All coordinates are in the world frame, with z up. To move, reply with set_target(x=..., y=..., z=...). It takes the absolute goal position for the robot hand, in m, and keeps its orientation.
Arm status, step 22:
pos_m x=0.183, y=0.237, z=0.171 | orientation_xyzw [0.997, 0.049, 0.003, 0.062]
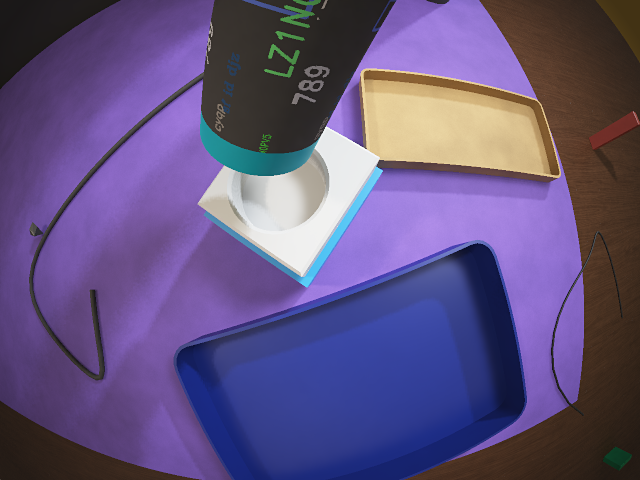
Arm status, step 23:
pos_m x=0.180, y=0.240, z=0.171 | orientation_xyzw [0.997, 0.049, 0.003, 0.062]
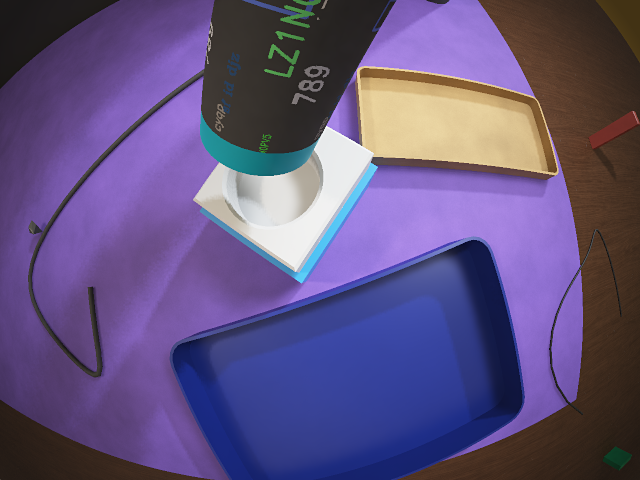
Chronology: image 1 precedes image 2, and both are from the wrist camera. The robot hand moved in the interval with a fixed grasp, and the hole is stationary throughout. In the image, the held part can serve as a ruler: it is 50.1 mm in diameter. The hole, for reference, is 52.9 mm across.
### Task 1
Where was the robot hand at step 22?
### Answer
x=0.183, y=0.237, z=0.171
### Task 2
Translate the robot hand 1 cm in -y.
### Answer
set_target(x=0.180, y=0.230, z=0.171)
